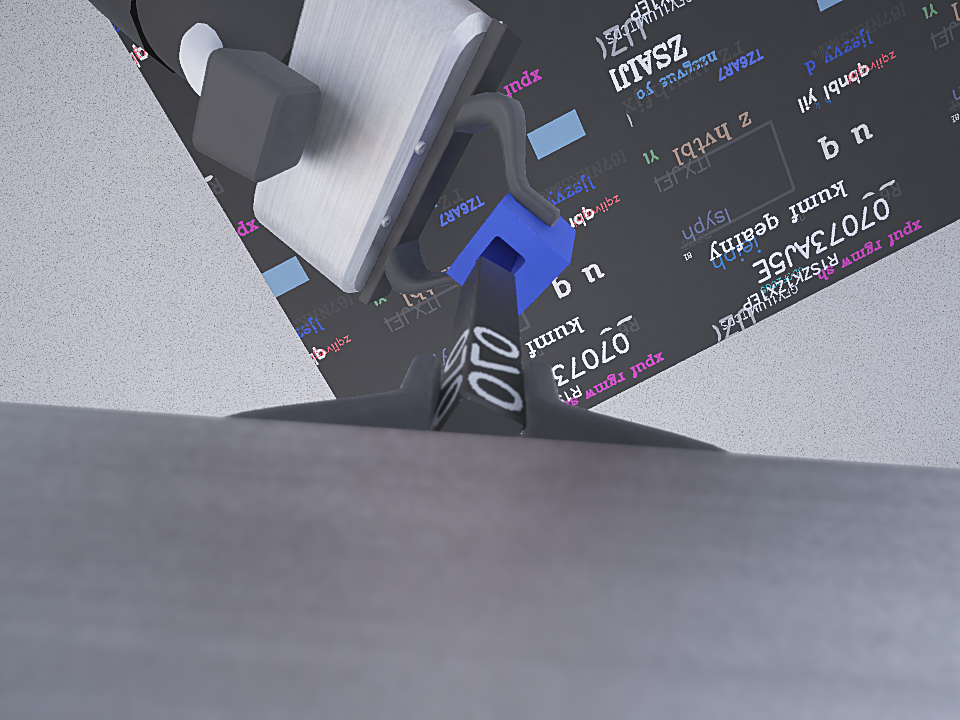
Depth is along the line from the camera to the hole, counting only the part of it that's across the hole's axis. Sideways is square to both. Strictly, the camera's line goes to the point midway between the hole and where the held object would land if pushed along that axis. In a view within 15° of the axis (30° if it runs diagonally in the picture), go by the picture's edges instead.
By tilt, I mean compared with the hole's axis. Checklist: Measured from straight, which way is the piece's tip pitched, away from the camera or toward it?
The tip is pitched 6° away from the camera.
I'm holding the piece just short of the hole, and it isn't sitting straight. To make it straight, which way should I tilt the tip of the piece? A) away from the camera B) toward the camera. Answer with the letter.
B
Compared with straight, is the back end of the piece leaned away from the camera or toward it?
Toward the camera
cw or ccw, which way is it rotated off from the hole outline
ccw
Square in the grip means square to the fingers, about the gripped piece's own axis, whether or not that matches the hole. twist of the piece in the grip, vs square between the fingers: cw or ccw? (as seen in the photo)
cw
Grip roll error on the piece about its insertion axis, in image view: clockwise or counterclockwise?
clockwise
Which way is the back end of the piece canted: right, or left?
It's canted right.
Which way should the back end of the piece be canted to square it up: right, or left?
It should be canted left.
